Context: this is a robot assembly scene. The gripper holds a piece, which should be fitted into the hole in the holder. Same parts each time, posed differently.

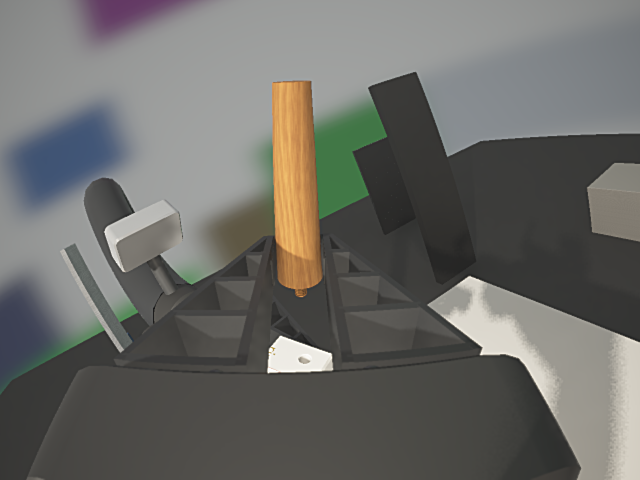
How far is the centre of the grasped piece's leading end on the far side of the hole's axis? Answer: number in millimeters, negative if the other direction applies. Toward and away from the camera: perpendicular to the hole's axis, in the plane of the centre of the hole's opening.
0.0
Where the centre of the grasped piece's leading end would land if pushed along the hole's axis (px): [304, 358]
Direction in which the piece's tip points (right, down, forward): [0.01, 0.88, 0.48]
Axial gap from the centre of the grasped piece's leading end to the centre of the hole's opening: 48.3 mm

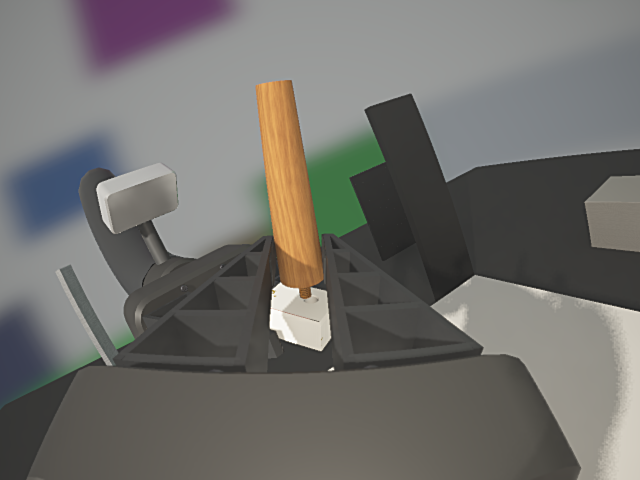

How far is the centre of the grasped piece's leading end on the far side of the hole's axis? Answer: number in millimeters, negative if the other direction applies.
-1.3
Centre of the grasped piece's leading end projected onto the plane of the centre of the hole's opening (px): [306, 300]
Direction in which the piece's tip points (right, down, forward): [0.12, 0.92, 0.38]
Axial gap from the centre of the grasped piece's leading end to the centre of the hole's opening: 2.8 mm

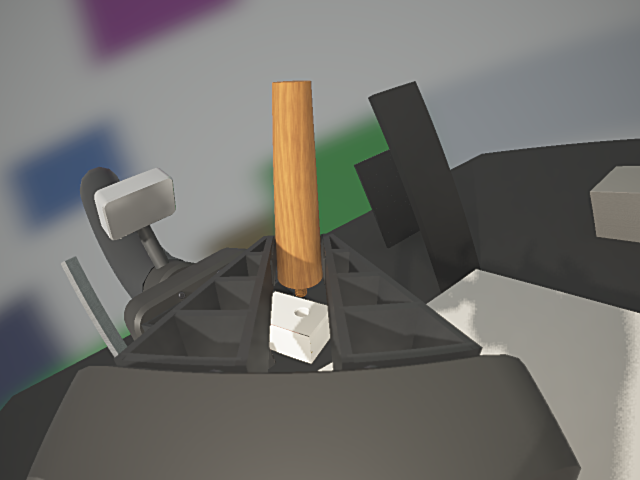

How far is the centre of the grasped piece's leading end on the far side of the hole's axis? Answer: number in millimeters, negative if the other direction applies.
2.0
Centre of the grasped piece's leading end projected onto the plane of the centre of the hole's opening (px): [302, 309]
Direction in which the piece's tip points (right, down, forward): [0.01, 0.88, 0.48]
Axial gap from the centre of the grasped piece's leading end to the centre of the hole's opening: 10.1 mm

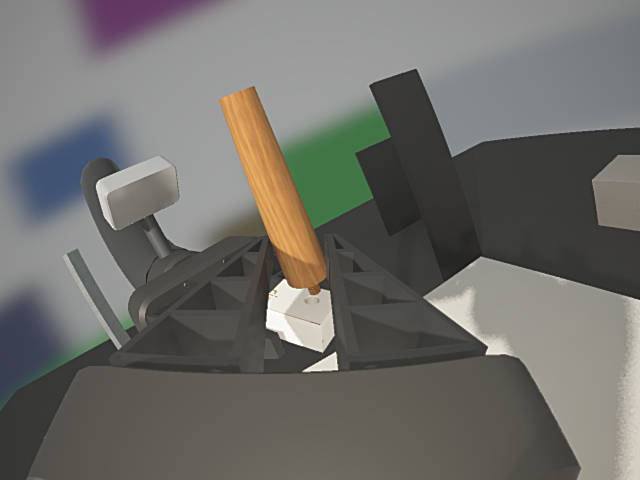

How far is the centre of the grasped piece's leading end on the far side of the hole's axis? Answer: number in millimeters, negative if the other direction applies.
1.3
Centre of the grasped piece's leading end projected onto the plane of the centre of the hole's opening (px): [315, 298]
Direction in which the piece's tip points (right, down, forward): [0.31, 0.84, 0.44]
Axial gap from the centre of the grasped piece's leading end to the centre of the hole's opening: 3.7 mm

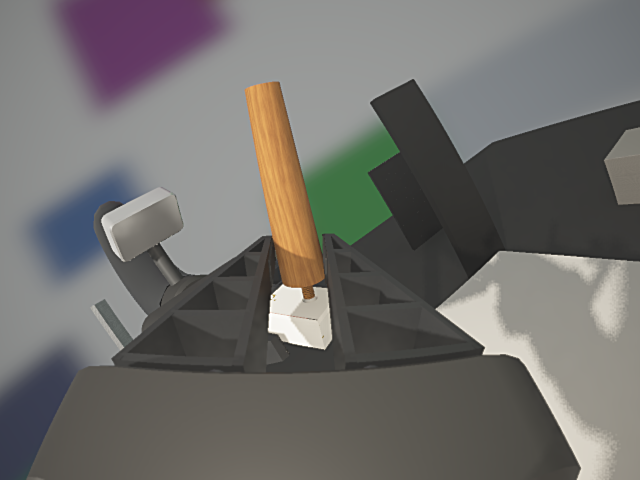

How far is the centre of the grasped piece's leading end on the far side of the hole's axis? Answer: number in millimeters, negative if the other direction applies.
-1.5
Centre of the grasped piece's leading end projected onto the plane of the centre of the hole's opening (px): [310, 300]
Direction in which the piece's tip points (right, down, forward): [0.19, 0.93, 0.32]
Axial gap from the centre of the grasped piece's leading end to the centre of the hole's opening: 1.9 mm

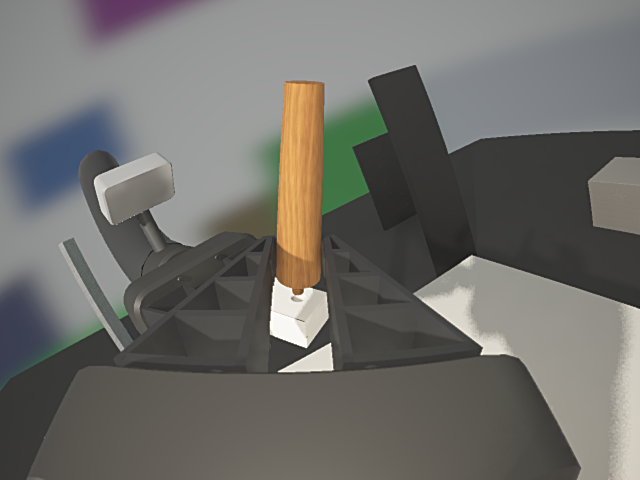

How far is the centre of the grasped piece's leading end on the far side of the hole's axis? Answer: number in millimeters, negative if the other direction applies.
-4.8
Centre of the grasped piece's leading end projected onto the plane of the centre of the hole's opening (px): [298, 303]
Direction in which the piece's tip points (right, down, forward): [-0.05, 0.86, 0.51]
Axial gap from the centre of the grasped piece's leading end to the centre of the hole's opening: 7.0 mm
